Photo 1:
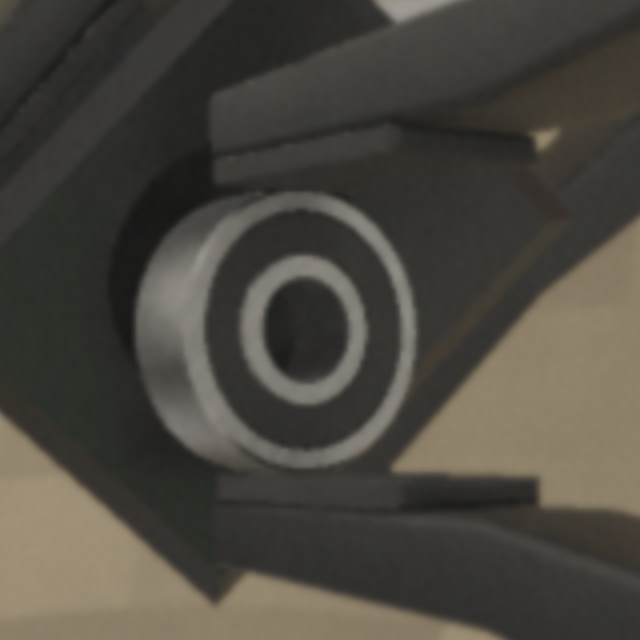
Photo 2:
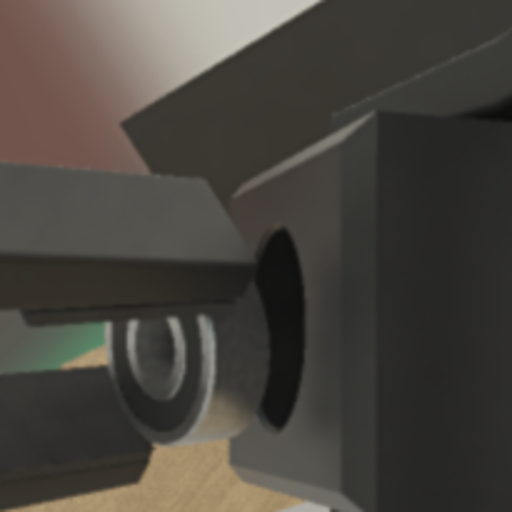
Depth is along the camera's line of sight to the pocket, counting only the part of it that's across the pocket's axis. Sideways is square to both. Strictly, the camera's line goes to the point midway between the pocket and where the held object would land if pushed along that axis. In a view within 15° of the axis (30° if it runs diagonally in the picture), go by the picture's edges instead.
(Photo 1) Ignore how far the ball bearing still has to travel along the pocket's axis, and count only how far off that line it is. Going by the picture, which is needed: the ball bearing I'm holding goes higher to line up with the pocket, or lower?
higher
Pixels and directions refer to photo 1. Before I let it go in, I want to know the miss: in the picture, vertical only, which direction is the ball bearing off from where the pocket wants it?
Down
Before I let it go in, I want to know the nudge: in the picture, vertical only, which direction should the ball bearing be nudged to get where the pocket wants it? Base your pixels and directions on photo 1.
Up
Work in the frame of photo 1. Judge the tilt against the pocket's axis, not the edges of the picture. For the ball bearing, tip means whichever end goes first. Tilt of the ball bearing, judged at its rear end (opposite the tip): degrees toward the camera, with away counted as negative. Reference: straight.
-11°
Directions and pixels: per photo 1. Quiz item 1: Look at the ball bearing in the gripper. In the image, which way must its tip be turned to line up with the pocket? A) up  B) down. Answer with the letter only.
A
